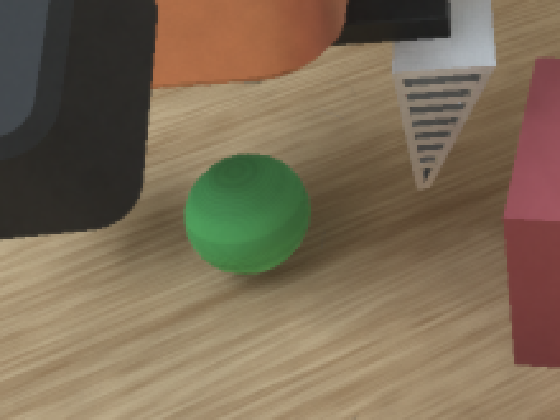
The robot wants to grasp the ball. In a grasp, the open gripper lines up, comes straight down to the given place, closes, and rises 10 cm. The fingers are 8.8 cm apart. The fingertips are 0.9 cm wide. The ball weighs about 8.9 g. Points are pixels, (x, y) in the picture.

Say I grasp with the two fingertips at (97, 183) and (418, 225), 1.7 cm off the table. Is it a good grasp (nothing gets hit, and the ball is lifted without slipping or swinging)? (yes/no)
yes
